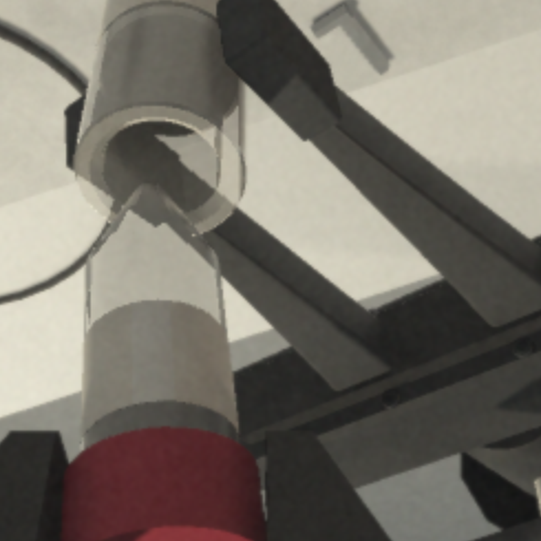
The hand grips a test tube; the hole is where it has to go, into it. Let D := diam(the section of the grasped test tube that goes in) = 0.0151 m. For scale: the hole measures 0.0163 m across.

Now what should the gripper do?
Tilt the test tube's rear end 6 deg to the left, pivoting on its tip. Shift the test tube 1.1 mm to the right and 5.8 mm further from the camera. Then push it straight in.
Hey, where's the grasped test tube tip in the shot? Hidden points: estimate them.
(149, 195)
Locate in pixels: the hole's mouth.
(160, 177)
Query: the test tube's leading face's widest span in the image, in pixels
31
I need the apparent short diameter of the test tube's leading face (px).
24
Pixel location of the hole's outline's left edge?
(100, 169)
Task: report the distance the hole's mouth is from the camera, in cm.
12.0 cm
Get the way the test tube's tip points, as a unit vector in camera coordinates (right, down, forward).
[-0.10, -0.79, 0.61]
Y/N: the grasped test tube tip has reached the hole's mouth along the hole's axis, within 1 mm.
no
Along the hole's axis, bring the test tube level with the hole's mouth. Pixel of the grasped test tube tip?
(155, 140)
